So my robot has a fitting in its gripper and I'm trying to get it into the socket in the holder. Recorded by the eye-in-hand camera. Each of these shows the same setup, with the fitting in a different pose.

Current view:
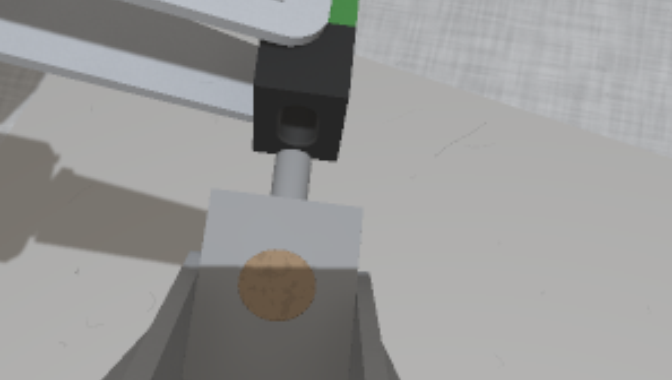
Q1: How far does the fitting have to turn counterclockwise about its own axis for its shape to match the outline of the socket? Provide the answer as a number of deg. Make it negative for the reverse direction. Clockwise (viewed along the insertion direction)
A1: 0

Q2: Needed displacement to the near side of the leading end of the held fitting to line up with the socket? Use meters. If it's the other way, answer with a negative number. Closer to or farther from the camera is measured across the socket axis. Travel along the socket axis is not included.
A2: 0.000

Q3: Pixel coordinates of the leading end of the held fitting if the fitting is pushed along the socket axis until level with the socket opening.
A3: (297, 126)

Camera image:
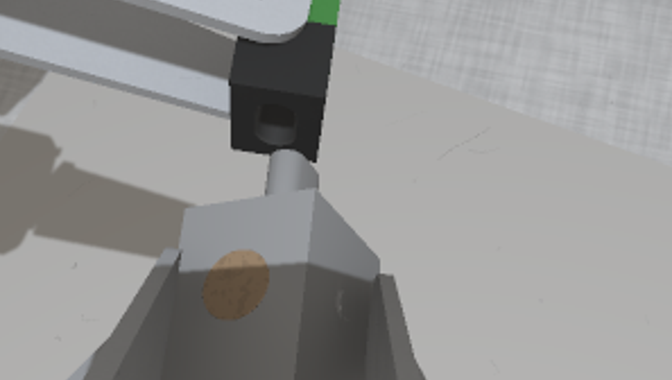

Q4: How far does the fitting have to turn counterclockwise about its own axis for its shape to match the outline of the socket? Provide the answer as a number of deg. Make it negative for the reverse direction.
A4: -30

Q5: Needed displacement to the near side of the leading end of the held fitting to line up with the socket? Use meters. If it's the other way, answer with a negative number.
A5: +0.001

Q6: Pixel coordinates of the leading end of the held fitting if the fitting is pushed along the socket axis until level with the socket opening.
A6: (300, 134)

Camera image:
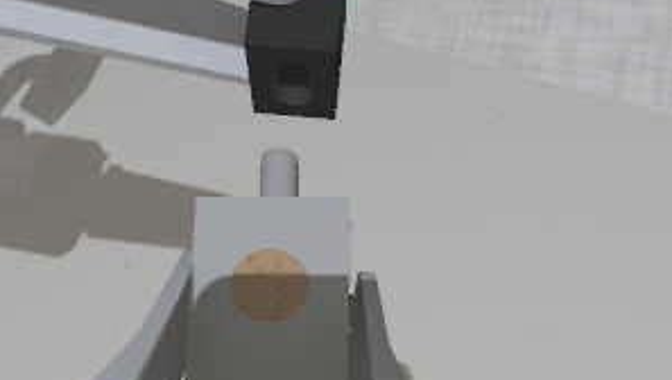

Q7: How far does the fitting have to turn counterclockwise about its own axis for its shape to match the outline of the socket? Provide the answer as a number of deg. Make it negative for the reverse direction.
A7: -1

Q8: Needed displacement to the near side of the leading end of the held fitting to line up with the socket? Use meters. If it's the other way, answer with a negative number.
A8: -0.002

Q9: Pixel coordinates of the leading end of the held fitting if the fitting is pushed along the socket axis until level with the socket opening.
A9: (291, 77)

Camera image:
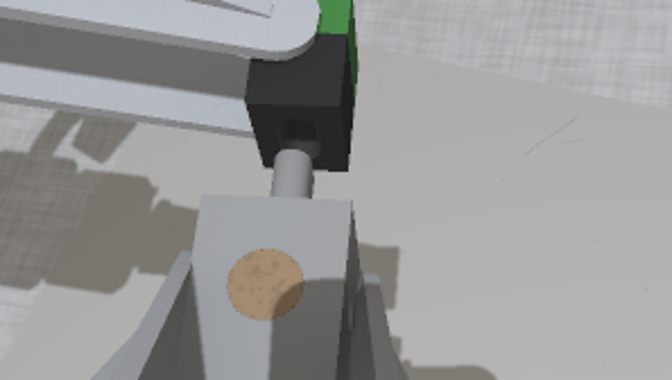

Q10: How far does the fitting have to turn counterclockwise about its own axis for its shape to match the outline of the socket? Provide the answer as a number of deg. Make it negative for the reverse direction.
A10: 0

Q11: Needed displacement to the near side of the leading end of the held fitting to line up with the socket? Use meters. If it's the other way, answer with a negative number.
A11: 0.000

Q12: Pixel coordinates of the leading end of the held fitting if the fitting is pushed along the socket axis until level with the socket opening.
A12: (298, 139)

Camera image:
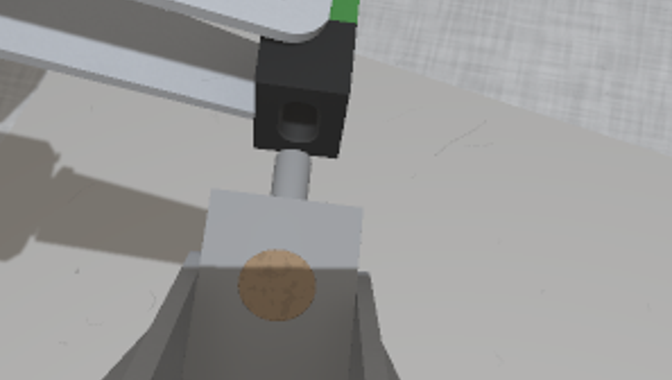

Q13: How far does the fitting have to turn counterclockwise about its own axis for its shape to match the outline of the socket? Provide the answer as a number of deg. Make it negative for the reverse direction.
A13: 0

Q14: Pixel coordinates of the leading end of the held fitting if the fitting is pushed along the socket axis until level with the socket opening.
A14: (298, 123)

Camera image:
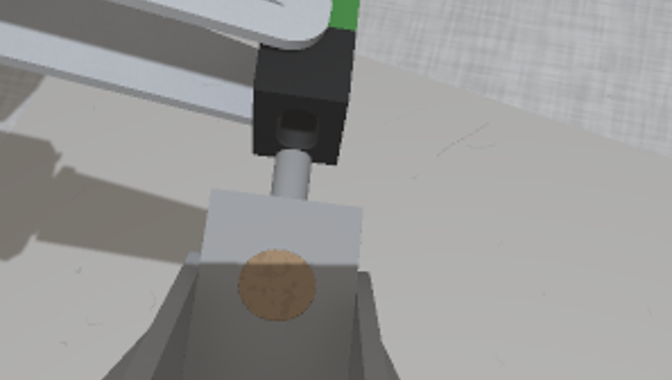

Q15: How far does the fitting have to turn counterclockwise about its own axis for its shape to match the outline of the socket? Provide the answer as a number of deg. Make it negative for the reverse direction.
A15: 0

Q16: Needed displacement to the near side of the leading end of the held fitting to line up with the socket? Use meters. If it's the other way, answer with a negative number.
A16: 0.000

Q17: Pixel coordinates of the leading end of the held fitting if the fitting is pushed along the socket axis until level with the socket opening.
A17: (297, 130)

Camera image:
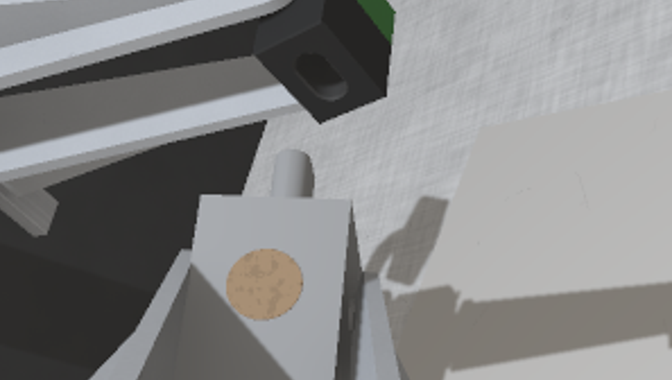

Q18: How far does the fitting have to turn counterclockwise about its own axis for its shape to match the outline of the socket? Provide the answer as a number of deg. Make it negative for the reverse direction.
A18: +31

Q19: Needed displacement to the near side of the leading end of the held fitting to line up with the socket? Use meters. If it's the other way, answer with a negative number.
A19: -0.002

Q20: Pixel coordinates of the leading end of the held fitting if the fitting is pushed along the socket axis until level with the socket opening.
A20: (312, 67)

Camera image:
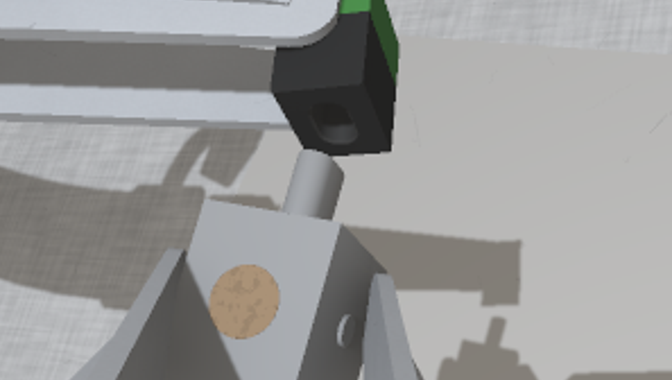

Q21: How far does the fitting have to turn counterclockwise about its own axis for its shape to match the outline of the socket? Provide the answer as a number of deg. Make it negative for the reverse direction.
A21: -1

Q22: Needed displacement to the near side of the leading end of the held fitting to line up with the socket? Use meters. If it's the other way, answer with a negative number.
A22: -0.003

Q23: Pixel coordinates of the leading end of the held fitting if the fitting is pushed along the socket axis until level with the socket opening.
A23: (327, 114)
